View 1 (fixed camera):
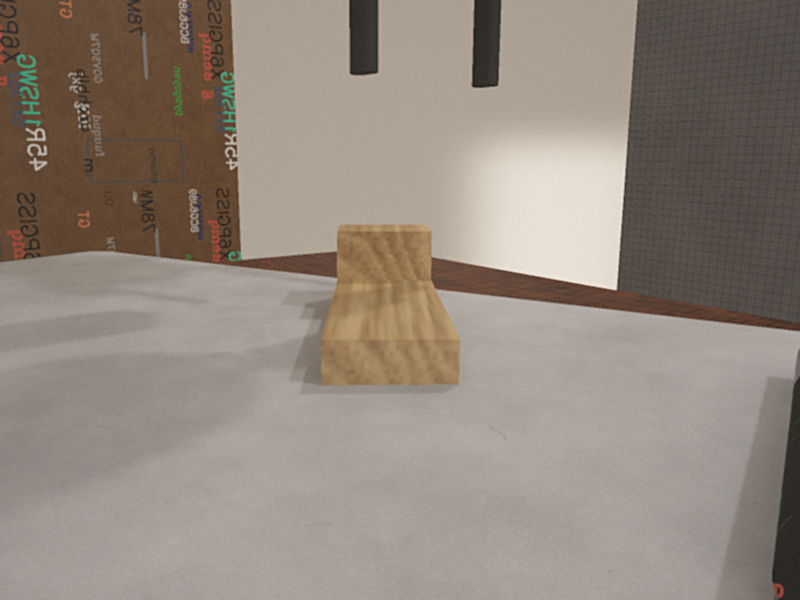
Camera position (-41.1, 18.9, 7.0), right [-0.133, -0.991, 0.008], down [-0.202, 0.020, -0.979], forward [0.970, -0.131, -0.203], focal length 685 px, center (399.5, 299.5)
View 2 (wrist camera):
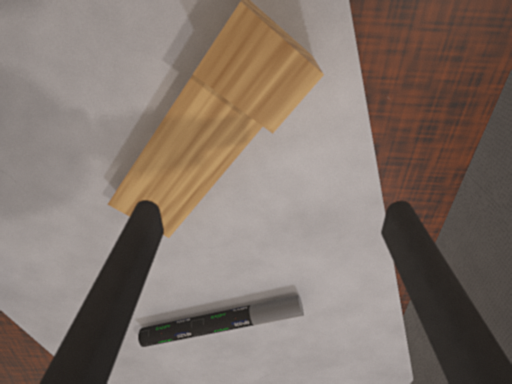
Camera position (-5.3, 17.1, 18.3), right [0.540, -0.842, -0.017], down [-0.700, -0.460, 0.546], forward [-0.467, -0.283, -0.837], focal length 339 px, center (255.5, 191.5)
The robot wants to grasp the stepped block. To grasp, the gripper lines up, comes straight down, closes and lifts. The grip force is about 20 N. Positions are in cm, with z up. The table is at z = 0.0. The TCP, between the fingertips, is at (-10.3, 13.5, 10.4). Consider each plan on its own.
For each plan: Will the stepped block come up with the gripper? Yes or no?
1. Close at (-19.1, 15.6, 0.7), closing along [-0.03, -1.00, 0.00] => Yes
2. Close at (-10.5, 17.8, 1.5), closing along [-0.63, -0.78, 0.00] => No
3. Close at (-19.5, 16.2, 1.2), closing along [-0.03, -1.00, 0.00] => Yes
